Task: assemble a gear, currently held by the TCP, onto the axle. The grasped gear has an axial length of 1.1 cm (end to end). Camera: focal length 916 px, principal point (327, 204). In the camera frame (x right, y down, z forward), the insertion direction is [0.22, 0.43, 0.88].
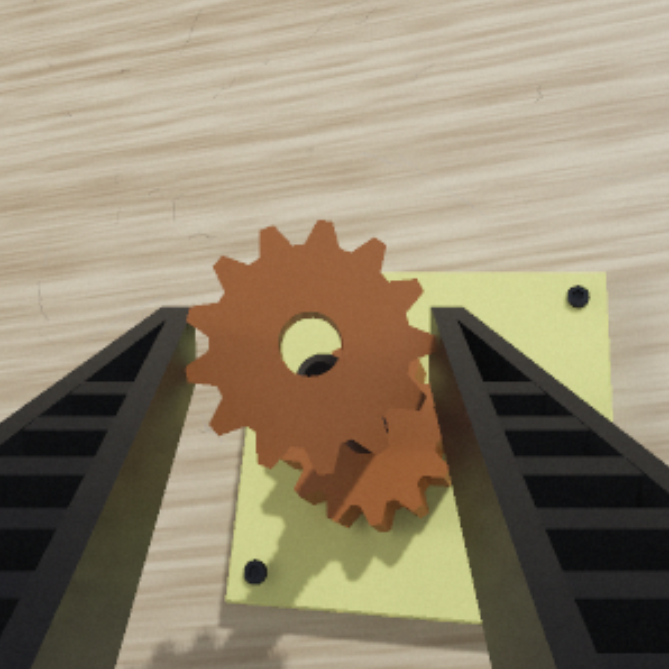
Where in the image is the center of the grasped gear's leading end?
(311, 348)

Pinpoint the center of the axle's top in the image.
(318, 376)

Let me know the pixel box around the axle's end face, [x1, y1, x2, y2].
[303, 361, 334, 392]

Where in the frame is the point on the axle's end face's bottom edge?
(318, 392)

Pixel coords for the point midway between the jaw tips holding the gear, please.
(312, 342)

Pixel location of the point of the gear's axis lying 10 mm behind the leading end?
(310, 344)

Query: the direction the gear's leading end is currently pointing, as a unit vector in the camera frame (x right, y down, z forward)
[0.00, 0.21, 0.98]

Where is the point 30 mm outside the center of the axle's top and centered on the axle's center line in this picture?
(261, 310)

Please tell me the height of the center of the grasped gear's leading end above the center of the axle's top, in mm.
6.8

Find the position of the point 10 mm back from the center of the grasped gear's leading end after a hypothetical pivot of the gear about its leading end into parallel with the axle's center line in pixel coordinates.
(293, 326)

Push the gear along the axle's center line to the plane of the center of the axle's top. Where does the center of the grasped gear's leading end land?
(322, 361)

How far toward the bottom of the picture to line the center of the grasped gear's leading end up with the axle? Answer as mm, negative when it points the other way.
2.3

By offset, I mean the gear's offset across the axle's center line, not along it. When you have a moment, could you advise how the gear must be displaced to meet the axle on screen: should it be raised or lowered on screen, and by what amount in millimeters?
Lowered, 2.3 mm

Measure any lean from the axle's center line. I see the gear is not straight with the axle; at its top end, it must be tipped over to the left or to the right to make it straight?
It must be tipped to the left.

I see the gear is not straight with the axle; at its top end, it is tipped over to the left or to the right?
It is tipped to the right.

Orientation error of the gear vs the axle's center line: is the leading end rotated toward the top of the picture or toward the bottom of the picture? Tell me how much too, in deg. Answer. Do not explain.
14° up
